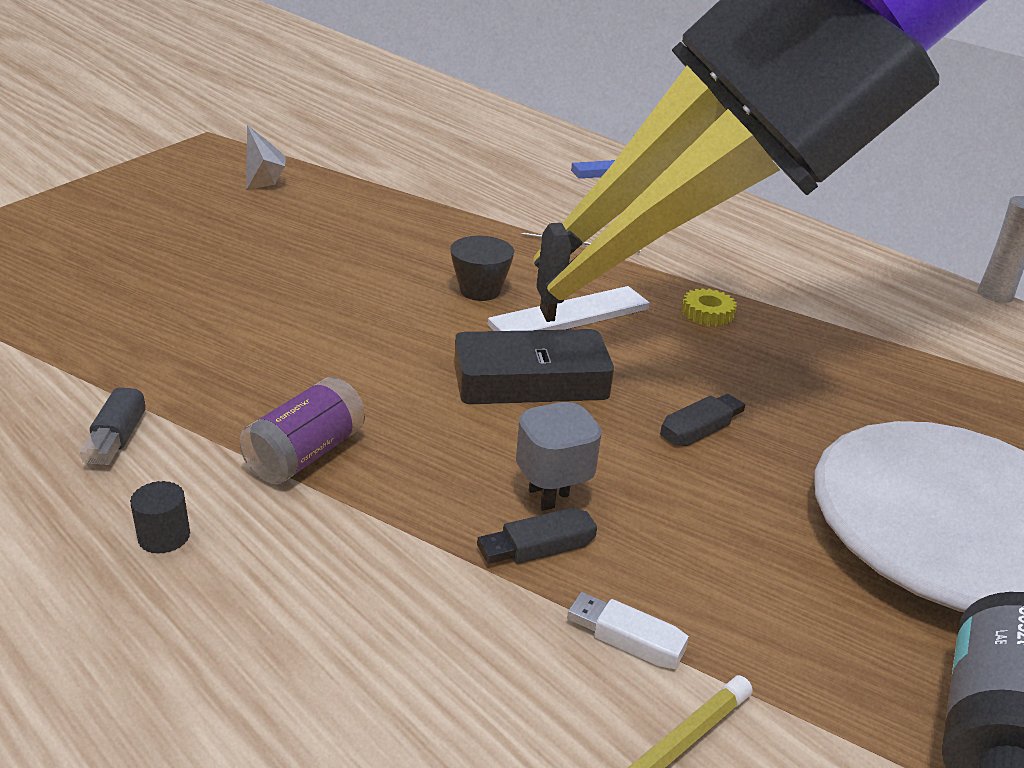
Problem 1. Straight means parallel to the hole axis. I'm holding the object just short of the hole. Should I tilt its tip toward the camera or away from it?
Toward the camera.
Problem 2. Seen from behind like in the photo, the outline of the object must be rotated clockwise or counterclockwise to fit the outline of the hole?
clockwise
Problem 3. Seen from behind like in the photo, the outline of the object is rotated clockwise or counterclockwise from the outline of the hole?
counterclockwise
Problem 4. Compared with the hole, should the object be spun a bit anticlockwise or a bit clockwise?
clockwise
